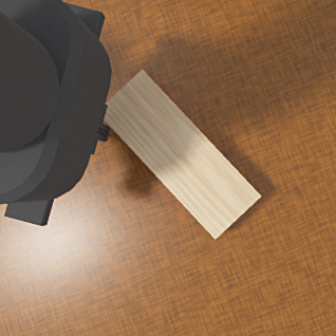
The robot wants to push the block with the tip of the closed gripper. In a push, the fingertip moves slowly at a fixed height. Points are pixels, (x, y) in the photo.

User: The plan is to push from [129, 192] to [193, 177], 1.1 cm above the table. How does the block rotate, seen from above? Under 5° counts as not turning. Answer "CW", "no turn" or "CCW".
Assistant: CCW
